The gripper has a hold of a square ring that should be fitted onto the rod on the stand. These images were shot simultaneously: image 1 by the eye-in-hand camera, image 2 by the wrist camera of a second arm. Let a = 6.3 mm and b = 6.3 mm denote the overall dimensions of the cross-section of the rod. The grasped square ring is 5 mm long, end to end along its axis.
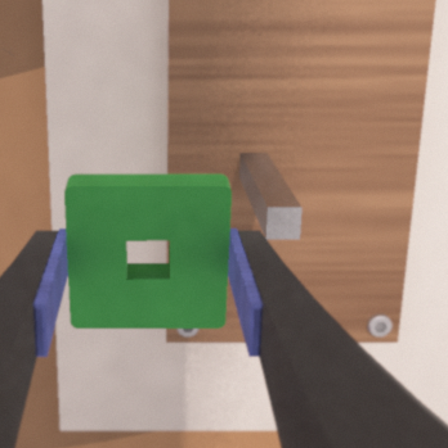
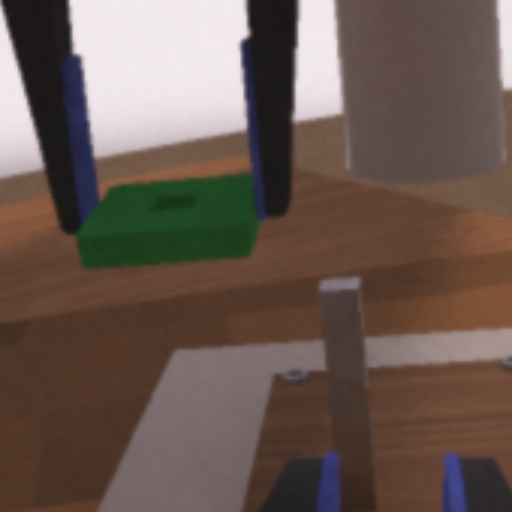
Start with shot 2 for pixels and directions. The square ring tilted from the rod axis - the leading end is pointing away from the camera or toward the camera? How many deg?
Away, 5°
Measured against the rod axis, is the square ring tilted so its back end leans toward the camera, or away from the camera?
Toward
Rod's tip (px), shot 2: (339, 284)
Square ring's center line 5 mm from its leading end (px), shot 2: (174, 205)
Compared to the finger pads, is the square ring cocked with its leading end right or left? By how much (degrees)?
0°
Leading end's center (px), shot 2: (178, 234)
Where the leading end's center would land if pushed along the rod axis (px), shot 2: (185, 295)
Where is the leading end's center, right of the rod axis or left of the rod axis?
Left
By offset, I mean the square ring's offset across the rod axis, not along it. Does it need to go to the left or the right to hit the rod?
right
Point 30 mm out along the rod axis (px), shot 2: (324, 98)
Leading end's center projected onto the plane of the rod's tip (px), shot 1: (148, 223)
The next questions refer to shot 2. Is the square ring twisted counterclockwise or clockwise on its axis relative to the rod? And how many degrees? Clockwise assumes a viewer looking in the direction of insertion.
0°
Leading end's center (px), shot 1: (148, 244)
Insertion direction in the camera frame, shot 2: [0.06, 0.93, 0.36]
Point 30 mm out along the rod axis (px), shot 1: (322, 297)
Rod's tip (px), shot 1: (283, 223)
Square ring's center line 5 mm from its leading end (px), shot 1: (148, 259)
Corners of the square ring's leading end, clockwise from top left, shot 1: (67, 173), (228, 173), (222, 310), (73, 311)
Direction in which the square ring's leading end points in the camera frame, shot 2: [0.06, 0.89, 0.44]
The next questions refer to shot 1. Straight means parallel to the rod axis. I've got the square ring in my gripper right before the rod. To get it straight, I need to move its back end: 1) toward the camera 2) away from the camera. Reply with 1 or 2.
1
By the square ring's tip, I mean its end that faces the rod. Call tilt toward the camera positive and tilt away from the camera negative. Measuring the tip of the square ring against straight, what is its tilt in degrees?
+5°
